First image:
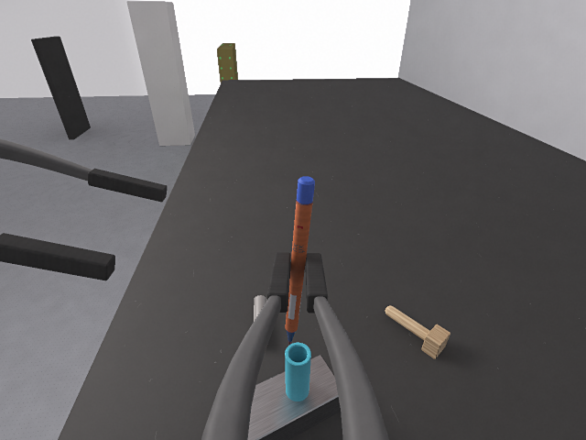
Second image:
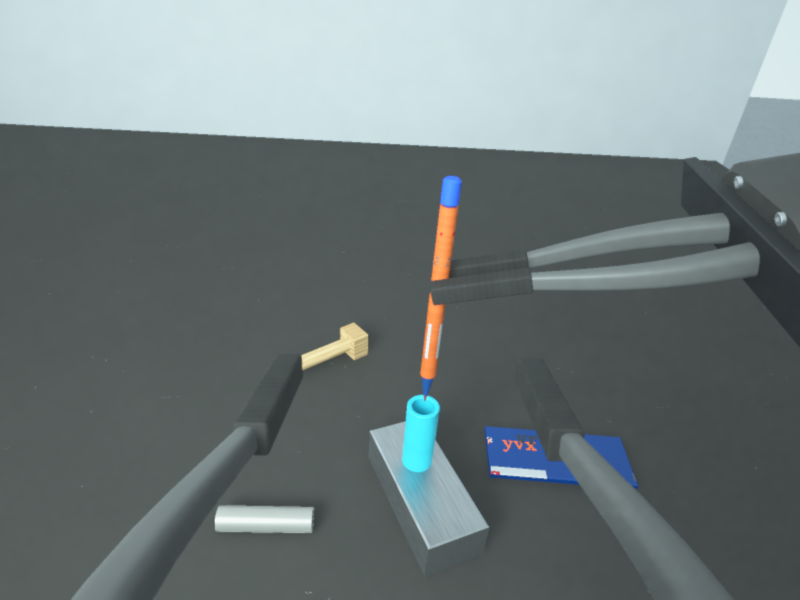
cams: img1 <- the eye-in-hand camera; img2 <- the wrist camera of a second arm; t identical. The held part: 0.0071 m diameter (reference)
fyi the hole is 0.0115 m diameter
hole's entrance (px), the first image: [298, 353]
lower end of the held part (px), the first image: [289, 344]
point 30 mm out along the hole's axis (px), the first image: [298, 320]
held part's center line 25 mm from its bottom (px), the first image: [292, 316]
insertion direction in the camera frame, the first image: [0.00, 0.84, 0.54]
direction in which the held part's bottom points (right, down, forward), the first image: [-0.07, 0.84, 0.54]
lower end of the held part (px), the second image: [424, 400]
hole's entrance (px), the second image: [423, 405]
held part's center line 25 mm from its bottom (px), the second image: [430, 358]
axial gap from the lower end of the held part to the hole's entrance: 8 mm
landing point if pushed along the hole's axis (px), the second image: [423, 413]
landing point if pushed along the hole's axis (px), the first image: [289, 353]

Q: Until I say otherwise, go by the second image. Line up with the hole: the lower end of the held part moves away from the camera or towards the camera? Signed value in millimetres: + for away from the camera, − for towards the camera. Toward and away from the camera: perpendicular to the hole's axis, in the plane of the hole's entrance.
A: 5

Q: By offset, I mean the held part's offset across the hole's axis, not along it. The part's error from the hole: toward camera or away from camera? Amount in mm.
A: Toward camera, 5 mm.

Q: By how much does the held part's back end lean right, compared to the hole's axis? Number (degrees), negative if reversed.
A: 0.2

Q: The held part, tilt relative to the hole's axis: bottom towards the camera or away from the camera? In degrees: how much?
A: 3.9 degrees towards
